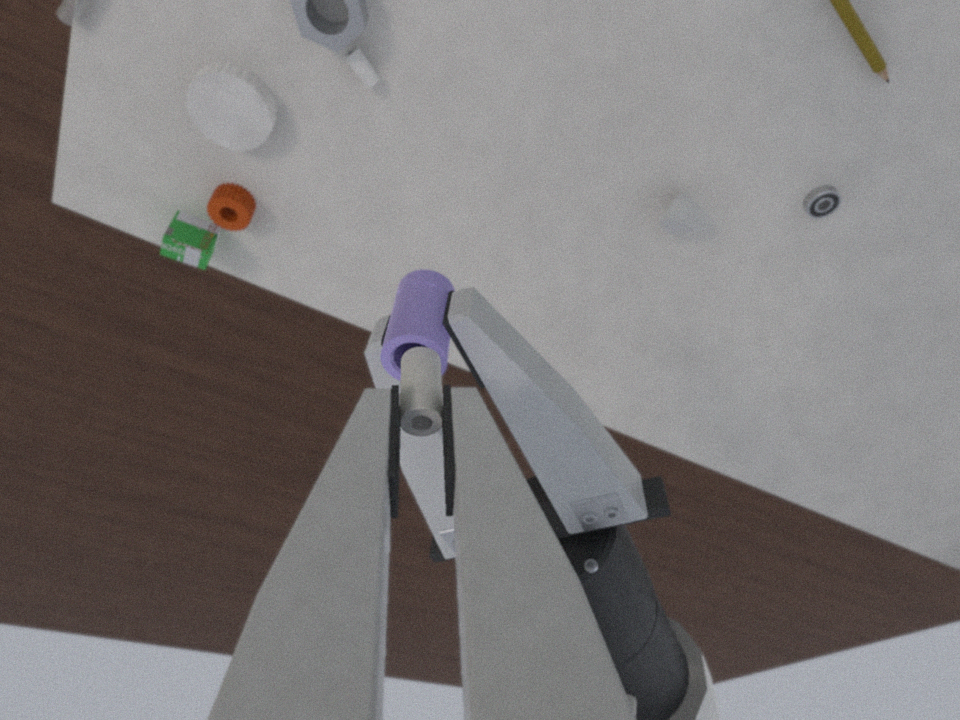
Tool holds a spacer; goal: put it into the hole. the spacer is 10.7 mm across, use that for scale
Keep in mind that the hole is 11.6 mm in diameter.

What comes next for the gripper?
Tilt the spacer's back end 7.0° left, pivoting on its tip. Shift the spacer 0.002 m left and 0.001 m away from the camera. Then push it straight in.

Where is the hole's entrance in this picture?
(413,360)

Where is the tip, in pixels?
(421,361)

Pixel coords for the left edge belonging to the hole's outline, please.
(393,356)

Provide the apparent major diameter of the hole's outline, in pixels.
42

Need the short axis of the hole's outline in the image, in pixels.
31

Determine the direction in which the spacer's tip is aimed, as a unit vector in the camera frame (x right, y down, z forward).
[-0.08, -0.67, 0.74]

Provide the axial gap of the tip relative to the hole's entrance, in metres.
0.001

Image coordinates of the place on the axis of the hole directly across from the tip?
(413,362)
